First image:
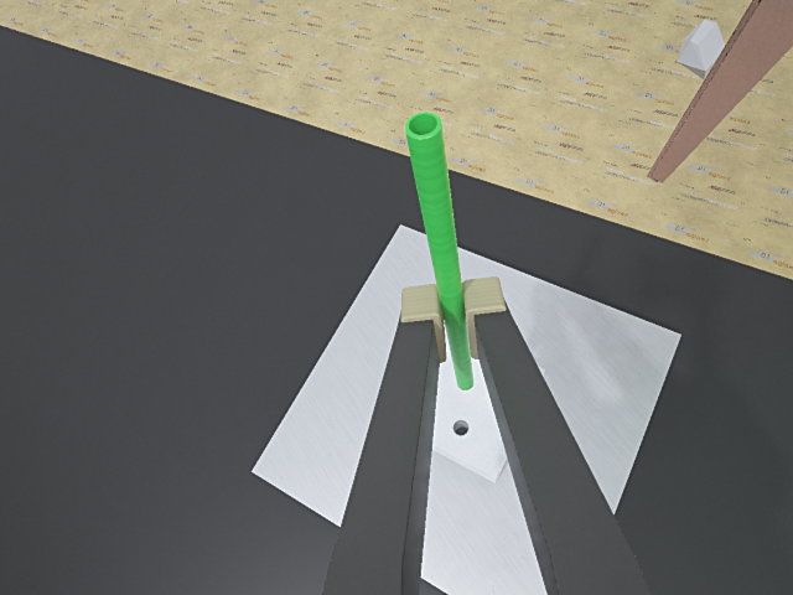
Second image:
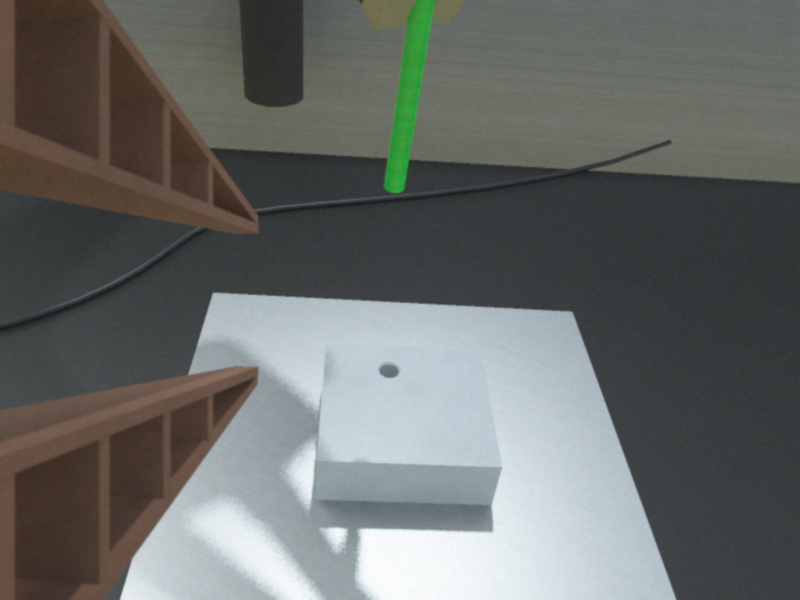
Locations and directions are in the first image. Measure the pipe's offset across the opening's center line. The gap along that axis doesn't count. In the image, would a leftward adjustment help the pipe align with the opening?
Yes
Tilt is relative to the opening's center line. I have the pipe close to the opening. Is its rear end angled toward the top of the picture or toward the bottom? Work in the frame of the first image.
Top
